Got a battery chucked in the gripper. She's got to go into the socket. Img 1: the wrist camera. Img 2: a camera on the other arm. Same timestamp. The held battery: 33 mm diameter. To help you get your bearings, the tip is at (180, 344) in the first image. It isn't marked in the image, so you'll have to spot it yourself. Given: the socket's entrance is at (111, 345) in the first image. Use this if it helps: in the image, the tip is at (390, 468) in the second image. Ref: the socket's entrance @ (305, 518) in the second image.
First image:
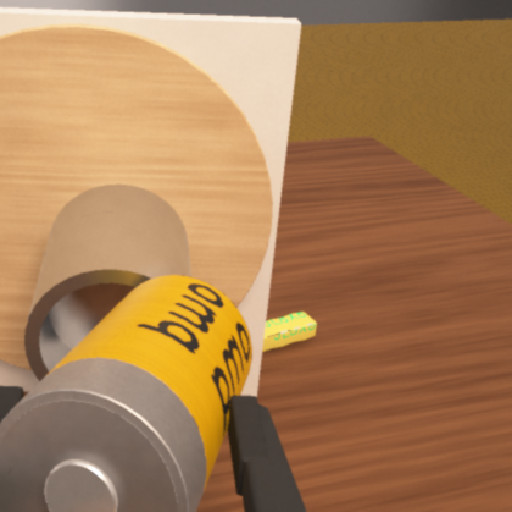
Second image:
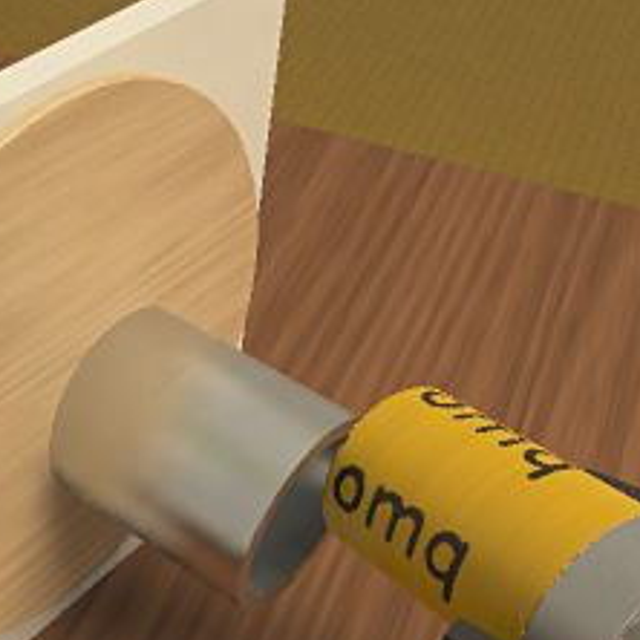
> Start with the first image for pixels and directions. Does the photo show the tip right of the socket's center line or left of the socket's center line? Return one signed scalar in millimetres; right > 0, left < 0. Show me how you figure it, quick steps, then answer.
Tip at (180, 344), socket at (111, 345)
Gap along the axis ≈ 7.2 mm
Pushed straight in, it lands at (179, 326)
Its miss has a component of 68.0 px right
Scale that way ≈ 4.17 px/mm
Offset = 68.0 / 4.17 = 16.3 mm
Answer: 16.3
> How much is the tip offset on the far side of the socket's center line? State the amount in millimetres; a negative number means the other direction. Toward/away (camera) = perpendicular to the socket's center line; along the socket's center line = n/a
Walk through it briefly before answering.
The first image: tip at (180, 344), socket at (111, 345)
The second image: tip at (390, 468), socket at (305, 518)
Let g be the gap along the axis, d the offset away from the first image's camera, and s the offset to the right in the first image
s ≈ 16.3 mm
In the first image it looks -1.2 mm out along the axis: 0.6 g + 0.8 d - 0.06 s = -1.2
In the second image it looks 8.5 mm out along the axis: 0.95 g + 0.24 d + 0.18 s = 8.5
Solving: g = 7.3 mm, d = -5.8 mm
Answer: -5.8
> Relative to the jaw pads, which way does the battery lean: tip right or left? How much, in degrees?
Right, 17 degrees
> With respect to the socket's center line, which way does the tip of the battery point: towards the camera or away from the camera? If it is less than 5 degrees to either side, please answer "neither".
Away
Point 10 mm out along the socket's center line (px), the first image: (109, 372)
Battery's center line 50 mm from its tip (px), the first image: (106, 457)
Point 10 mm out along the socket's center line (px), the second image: (348, 544)
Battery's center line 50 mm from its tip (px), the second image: (603, 610)
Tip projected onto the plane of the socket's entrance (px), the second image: (358, 450)
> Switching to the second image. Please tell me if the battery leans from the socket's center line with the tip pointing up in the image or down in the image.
Up
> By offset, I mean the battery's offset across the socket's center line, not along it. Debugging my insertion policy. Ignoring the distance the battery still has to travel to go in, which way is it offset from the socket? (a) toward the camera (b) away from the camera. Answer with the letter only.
b
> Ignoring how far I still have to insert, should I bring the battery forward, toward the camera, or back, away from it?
I should bring it forward.
